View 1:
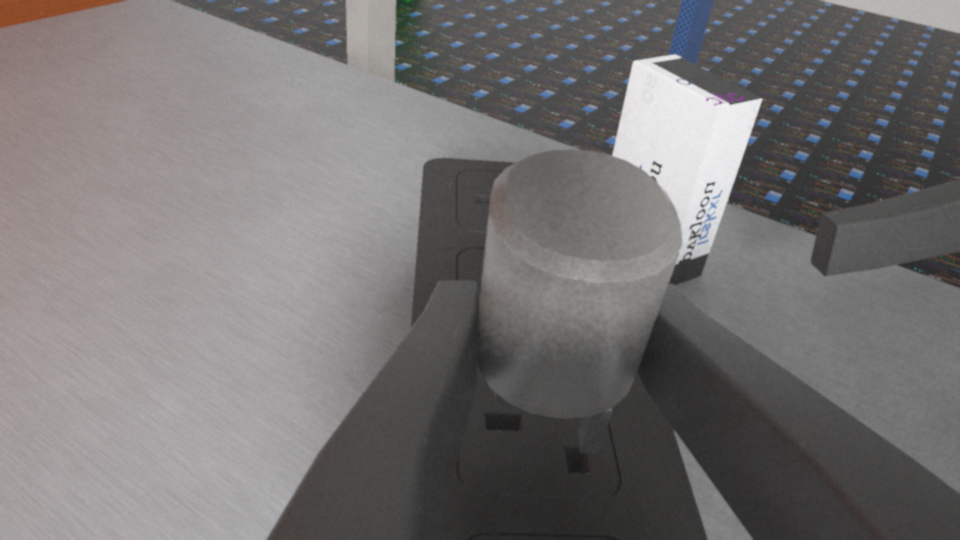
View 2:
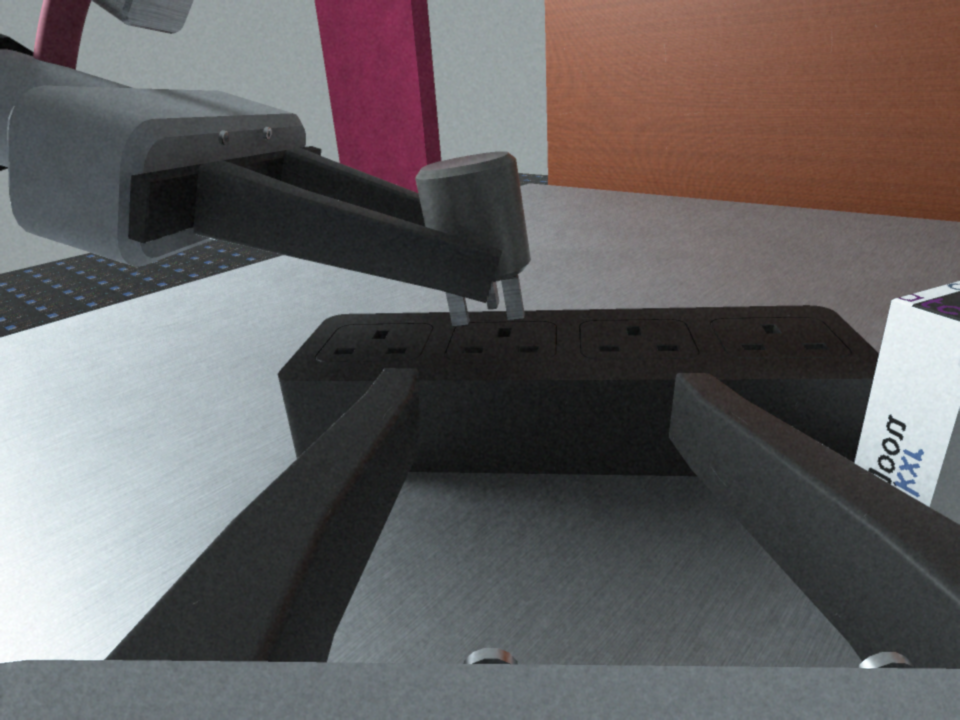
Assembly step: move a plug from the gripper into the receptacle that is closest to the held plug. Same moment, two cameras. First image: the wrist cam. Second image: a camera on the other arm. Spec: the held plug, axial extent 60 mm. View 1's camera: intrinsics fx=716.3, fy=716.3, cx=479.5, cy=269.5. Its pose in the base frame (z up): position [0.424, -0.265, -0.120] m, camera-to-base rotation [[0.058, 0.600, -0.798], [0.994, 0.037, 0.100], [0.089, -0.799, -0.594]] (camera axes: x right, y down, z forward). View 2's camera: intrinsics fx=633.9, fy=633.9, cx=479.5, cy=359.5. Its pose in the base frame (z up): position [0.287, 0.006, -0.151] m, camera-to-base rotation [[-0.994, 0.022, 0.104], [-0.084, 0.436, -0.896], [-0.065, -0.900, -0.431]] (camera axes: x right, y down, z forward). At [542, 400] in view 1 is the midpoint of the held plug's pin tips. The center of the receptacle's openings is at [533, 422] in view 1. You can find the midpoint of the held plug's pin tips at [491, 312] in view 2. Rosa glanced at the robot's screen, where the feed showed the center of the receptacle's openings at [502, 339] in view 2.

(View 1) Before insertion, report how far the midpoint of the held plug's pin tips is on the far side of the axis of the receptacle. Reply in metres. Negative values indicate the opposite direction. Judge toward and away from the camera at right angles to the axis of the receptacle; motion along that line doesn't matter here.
-0.004
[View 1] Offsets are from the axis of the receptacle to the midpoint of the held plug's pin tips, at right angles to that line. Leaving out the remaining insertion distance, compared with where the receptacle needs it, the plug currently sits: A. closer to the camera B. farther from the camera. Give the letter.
A
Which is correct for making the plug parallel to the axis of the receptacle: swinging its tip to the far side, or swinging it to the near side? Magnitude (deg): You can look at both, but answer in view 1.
6° to the near side
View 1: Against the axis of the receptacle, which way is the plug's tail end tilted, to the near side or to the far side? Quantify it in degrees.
6° to the near side
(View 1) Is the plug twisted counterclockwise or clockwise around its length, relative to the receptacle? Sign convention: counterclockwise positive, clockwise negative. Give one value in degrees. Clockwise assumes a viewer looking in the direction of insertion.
-1
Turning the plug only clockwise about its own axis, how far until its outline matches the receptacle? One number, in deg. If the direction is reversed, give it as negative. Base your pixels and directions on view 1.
-1
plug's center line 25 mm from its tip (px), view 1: [558, 330]
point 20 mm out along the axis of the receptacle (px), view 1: [545, 365]
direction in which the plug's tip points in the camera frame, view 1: [-0.08, 0.73, 0.68]
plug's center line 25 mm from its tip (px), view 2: [480, 252]
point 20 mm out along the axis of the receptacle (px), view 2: [500, 293]
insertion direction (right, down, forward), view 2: [0.07, 0.90, 0.43]
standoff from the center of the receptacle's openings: 0.012 m
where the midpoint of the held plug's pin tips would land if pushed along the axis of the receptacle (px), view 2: [493, 340]
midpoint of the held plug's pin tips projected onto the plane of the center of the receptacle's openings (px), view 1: [535, 434]
